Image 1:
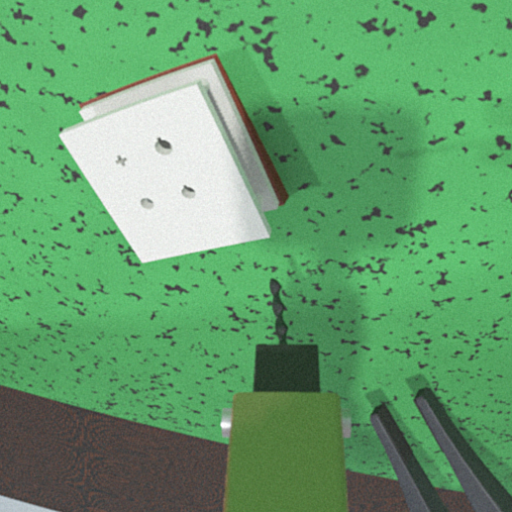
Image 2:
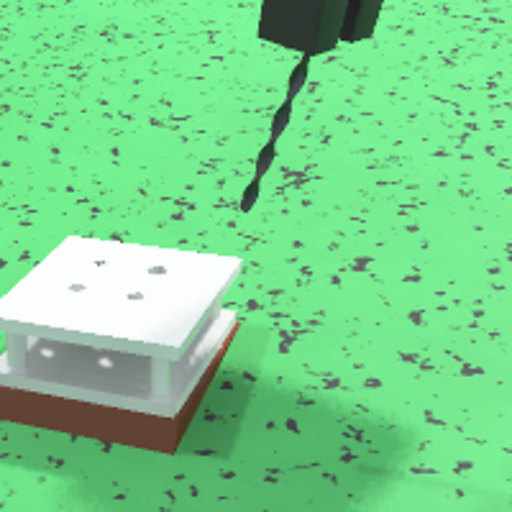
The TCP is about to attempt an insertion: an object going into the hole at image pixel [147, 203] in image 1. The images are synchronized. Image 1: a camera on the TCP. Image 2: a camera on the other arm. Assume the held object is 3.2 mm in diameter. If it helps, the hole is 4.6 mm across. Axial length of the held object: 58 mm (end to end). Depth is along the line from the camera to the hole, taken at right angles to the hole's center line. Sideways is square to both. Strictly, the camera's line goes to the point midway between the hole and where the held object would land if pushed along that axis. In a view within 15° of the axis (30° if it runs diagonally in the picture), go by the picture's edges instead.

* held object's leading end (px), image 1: (274, 281)
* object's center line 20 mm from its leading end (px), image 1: (282, 333)
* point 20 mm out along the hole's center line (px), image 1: (125, 245)
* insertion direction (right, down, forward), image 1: [0.15, -0.77, 0.62]
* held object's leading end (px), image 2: (244, 210)
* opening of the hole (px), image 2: (77, 287)
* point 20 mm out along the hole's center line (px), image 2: (77, 207)
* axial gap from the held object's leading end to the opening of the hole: 29 mm
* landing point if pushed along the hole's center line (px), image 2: (231, 339)
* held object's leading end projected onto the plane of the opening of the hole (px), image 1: (290, 212)
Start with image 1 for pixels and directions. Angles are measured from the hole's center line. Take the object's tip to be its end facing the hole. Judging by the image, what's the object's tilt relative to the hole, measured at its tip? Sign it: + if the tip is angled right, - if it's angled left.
-11°
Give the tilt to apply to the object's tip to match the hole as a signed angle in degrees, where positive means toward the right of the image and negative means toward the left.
+11°
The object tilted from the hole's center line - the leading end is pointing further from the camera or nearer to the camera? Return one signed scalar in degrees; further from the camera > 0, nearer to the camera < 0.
12
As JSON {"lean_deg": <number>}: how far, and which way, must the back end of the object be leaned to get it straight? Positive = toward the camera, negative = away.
{"lean_deg": -12}
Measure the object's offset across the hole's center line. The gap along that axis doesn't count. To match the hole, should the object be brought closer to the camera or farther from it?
Farther
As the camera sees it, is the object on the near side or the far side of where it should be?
the near side
